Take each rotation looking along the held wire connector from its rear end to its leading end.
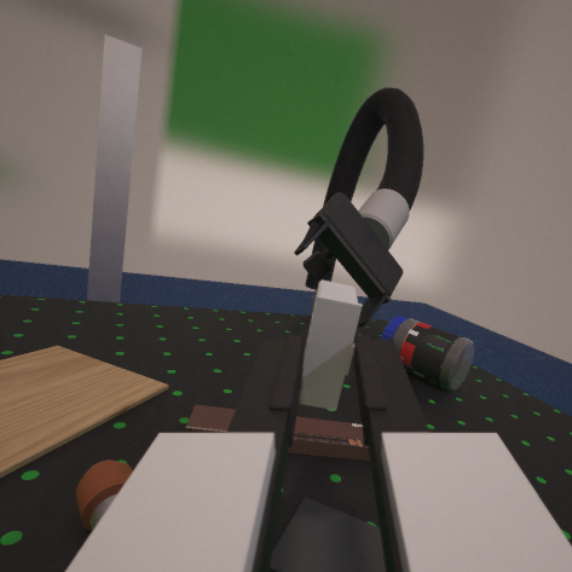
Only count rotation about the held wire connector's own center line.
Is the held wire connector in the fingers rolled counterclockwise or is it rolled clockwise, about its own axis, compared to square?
Clockwise
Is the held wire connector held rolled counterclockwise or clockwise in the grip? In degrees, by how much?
Clockwise, 11.8°
